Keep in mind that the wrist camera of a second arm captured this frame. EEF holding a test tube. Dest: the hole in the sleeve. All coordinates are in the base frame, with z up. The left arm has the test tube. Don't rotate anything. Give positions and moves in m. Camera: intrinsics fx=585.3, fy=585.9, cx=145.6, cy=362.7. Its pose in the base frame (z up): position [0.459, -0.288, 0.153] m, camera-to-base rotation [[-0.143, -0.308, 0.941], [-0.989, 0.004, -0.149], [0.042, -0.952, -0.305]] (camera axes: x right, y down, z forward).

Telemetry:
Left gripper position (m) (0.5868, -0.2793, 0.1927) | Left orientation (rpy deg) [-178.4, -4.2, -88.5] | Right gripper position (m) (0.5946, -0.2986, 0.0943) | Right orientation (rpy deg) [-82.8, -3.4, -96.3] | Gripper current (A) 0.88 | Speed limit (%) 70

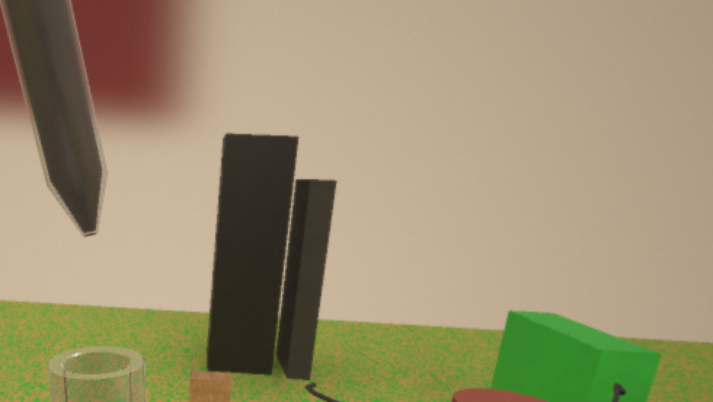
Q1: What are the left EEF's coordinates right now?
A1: (0.5868, -0.2793, 0.1927)
